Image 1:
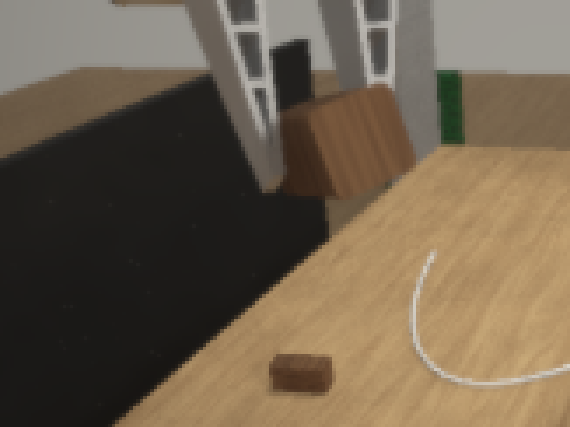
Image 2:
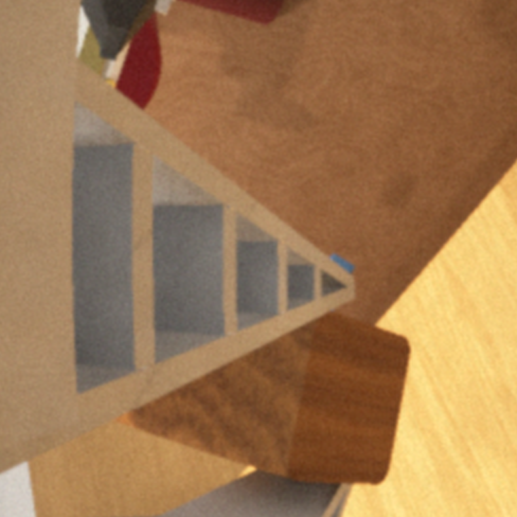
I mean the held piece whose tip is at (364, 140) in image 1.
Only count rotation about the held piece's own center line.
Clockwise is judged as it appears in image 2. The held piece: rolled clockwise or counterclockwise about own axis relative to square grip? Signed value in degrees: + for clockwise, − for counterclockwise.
18

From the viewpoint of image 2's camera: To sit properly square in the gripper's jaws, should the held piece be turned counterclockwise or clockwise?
counterclockwise

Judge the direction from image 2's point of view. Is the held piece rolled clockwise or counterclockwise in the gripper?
clockwise

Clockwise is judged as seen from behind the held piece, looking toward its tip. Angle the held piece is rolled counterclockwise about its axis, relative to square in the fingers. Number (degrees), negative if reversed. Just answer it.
-18
